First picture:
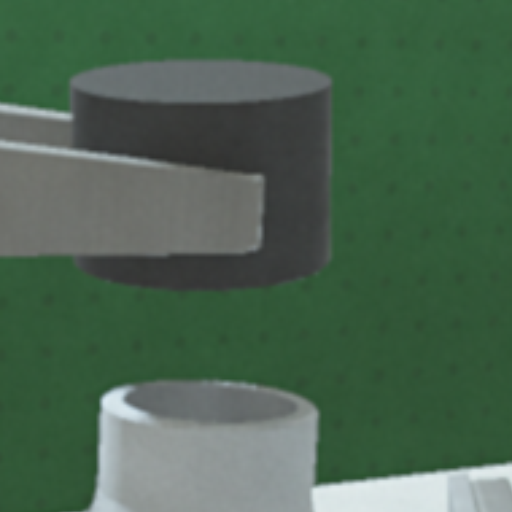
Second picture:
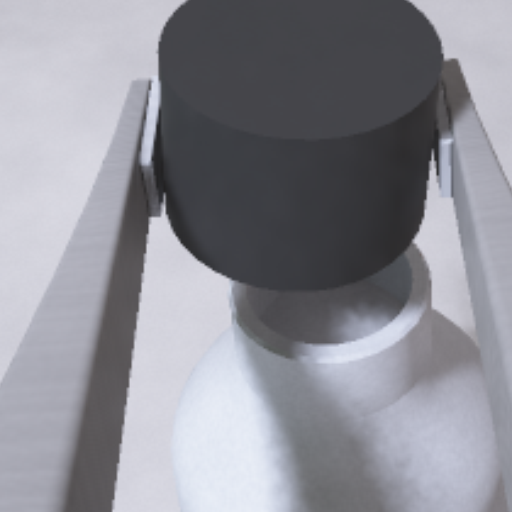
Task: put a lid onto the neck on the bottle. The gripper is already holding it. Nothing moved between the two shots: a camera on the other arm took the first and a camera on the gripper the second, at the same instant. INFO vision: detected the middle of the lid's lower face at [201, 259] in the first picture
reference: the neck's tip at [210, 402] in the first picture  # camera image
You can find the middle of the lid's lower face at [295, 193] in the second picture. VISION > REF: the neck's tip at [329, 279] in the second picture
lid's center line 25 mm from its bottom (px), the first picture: [200, 80]
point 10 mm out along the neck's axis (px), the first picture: [213, 331]
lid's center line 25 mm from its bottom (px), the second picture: [301, 45]
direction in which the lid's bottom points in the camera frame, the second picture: [-0.05, 0.84, 0.54]
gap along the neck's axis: 19 mm
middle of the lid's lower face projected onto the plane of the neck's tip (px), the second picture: [305, 294]
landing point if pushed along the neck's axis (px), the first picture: [194, 395]
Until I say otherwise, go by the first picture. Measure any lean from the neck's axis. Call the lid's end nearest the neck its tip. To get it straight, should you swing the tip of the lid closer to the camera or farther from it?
closer
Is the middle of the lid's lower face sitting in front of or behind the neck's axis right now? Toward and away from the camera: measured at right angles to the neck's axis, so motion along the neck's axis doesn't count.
behind
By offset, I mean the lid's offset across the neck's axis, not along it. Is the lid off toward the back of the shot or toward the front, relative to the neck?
Toward the back
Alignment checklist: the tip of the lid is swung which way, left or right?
right
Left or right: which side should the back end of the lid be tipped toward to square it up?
Right
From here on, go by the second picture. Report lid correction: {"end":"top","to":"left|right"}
{"end":"top","to":"left"}
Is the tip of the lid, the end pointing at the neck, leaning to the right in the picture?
No
